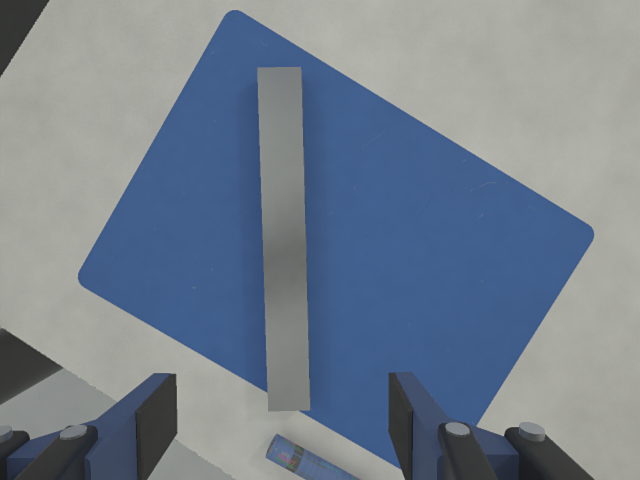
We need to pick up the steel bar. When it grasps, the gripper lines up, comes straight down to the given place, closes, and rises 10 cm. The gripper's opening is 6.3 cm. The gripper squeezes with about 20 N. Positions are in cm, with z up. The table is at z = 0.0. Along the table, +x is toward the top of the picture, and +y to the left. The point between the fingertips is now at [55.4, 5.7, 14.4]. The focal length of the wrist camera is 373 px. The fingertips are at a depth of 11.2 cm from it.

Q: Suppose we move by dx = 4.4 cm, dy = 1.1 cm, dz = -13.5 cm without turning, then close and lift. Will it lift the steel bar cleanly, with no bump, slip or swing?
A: Yes

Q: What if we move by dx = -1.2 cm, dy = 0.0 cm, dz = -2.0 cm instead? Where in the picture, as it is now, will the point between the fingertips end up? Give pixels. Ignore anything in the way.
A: [288, 408]

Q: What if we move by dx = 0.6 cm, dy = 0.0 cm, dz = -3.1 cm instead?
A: [290, 348]

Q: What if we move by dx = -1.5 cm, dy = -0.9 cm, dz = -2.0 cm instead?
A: [312, 415]

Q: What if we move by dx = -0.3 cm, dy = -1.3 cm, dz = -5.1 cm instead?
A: [323, 351]
